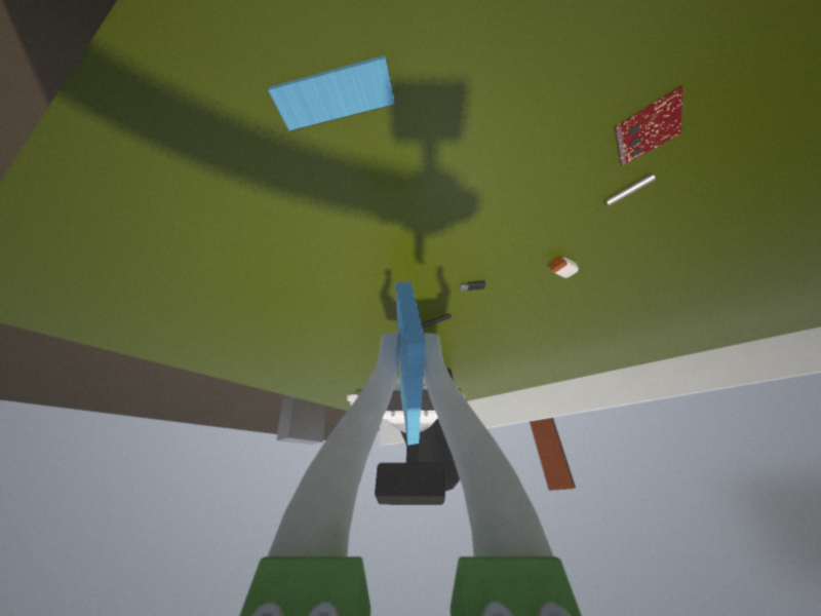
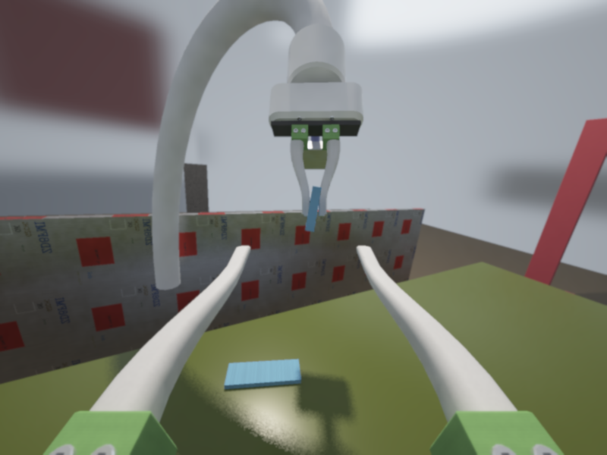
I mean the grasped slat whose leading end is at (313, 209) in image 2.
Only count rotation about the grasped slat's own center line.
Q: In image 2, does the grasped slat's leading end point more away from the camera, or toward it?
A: Toward
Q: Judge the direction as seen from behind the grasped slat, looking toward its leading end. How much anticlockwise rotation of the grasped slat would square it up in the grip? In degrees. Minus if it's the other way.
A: -9
